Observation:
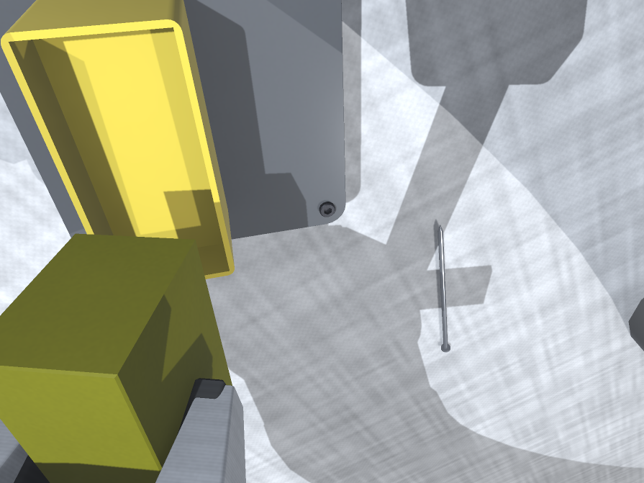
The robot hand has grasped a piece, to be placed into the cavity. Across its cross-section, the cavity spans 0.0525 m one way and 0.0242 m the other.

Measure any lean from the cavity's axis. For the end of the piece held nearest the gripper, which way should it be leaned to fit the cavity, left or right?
right
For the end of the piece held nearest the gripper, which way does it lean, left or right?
left
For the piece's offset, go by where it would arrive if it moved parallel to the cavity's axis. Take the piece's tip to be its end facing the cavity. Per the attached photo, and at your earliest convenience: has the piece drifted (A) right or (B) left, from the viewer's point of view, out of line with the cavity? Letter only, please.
A
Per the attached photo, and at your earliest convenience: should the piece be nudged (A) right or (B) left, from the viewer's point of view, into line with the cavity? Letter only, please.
B
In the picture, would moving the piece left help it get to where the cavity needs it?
Yes
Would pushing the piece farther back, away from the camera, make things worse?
Yes
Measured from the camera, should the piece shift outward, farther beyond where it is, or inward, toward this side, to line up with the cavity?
Inward
